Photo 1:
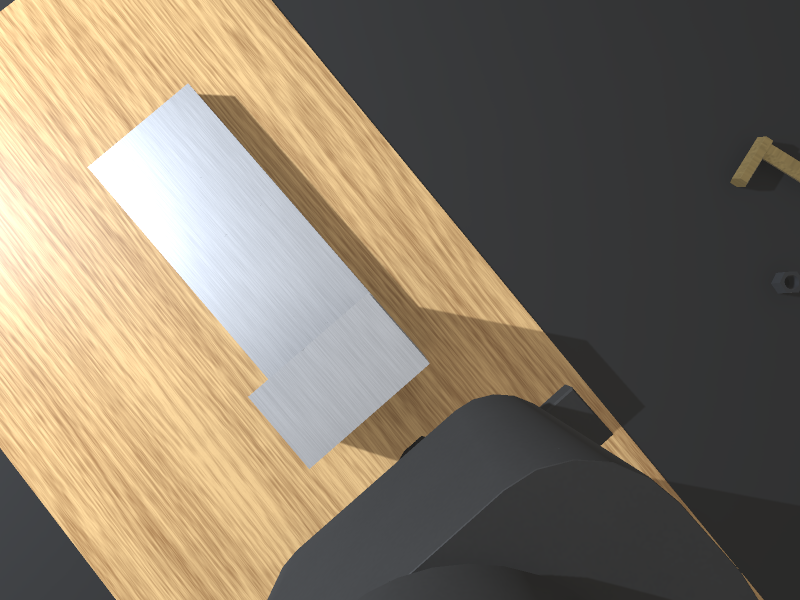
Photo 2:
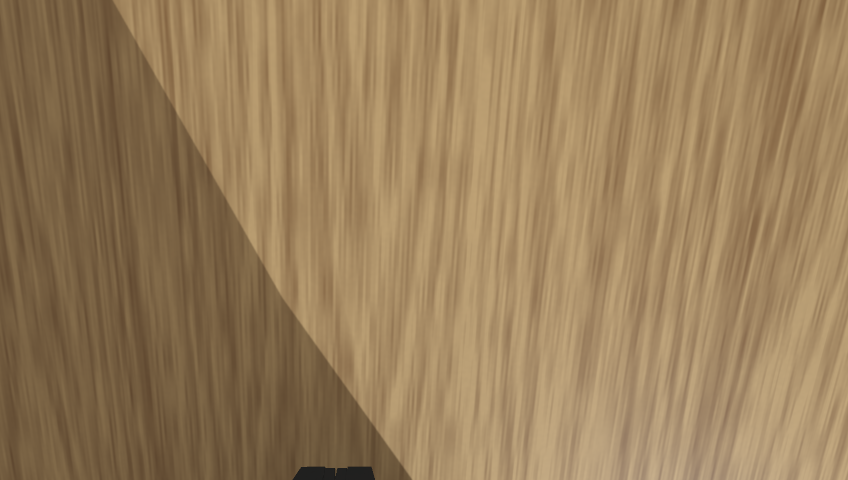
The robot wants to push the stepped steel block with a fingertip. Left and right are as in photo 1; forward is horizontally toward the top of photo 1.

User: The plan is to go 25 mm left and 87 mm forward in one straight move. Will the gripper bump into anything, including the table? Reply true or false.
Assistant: true
